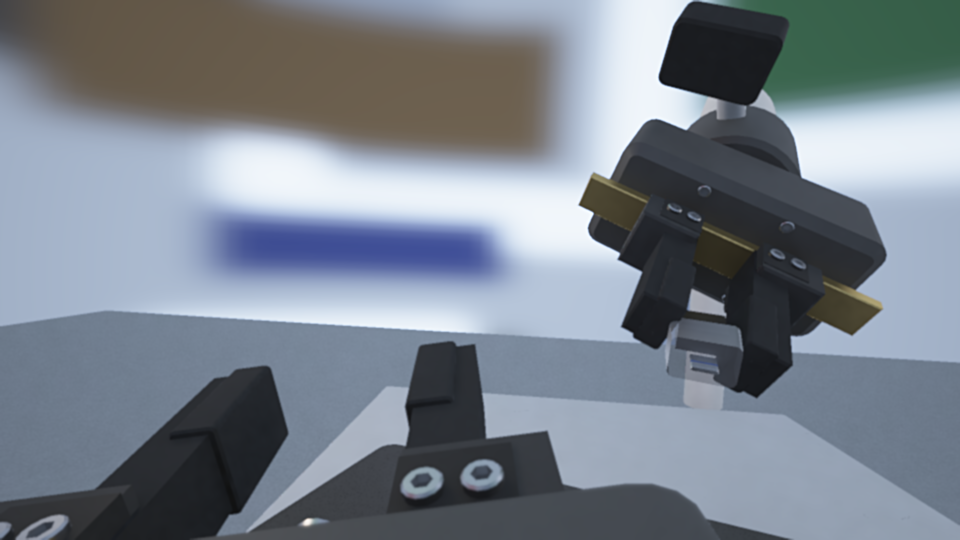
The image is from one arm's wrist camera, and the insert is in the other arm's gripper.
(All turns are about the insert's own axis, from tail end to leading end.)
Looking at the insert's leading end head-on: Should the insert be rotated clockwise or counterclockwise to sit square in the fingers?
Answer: Clockwise
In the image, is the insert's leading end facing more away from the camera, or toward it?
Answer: Toward
